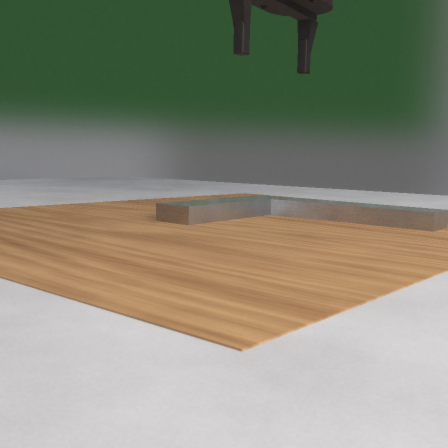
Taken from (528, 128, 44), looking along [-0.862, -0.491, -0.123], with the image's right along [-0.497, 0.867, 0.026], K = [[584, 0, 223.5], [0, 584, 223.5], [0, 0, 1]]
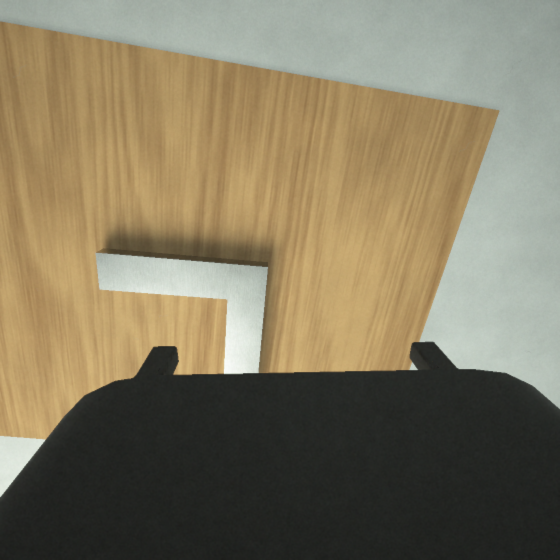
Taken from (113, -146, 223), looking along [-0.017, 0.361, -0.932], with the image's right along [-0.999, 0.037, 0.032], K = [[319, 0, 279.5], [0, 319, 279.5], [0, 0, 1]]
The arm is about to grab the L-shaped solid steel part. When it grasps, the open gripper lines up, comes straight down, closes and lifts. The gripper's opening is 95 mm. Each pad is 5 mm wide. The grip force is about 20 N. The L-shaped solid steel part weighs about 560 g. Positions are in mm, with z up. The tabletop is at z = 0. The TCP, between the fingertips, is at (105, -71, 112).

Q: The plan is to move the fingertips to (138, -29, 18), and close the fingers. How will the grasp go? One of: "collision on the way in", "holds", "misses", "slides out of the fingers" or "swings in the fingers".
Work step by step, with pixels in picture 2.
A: Open fingertips: (176, 330) and (306, 328)
Their height above the table: 18 mm
Way in: clear.
Between the pads: nothing. They close 7 mm short of it.
Answer: misses

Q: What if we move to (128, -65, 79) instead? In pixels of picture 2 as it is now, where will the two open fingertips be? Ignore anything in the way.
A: (151, 327) and (337, 324)

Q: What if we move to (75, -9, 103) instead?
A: (261, 444) and (446, 439)

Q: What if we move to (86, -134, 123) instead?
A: (202, 193) and (508, 192)

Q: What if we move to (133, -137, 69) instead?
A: (120, 179) and (328, 179)
